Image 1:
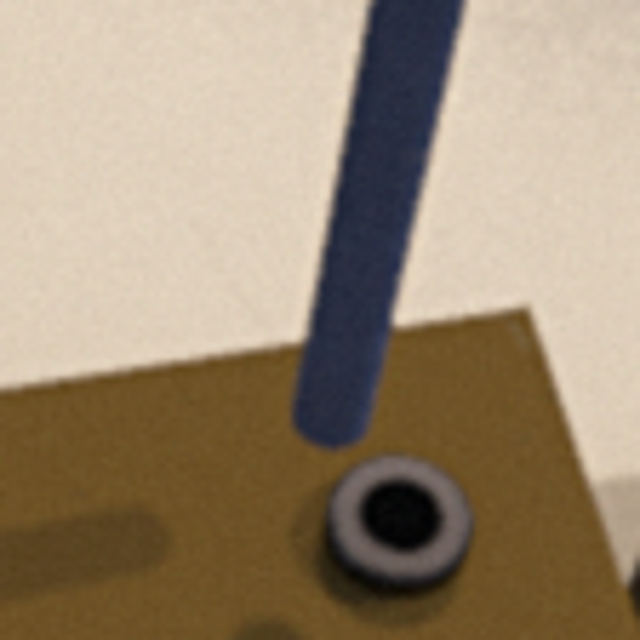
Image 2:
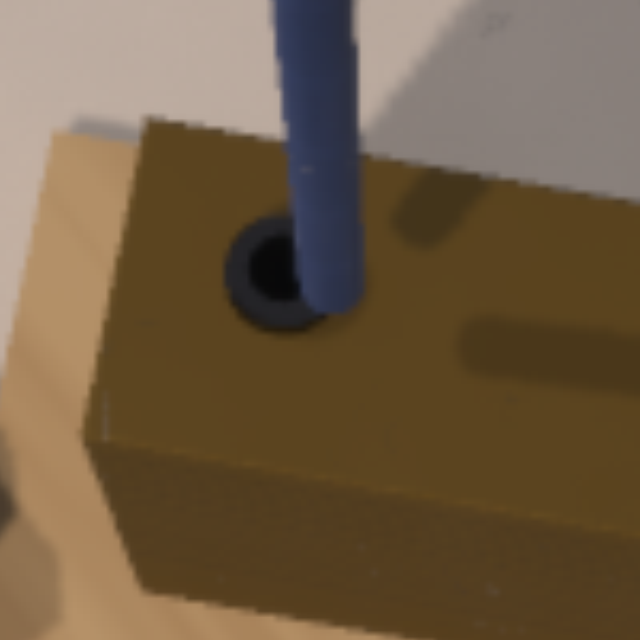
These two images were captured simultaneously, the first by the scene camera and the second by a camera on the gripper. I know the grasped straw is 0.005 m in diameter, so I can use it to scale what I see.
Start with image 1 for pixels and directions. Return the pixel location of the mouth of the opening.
(400, 515)
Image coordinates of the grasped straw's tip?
(330, 415)
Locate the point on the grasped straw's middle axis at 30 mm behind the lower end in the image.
(388, 137)
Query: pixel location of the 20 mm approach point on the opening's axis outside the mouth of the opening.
(443, 353)
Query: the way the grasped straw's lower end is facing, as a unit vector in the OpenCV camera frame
[0.00, 0.56, 0.83]
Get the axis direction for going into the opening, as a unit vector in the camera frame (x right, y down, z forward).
[0.00, 0.56, 0.83]
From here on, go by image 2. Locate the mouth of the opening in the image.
(282, 268)
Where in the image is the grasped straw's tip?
(332, 283)
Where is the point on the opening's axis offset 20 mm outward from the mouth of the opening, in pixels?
(272, 182)
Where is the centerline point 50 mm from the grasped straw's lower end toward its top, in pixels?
(315, 29)
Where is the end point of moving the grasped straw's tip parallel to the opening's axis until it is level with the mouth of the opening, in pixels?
(334, 317)
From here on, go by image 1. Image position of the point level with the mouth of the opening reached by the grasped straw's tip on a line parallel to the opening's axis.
(315, 483)
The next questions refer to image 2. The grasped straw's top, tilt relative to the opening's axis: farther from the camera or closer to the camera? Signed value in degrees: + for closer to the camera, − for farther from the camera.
0
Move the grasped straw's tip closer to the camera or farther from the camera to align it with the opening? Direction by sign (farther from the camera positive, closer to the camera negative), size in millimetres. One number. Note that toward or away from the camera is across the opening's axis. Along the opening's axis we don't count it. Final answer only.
4.4
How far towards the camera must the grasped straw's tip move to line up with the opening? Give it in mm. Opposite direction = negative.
-4.4
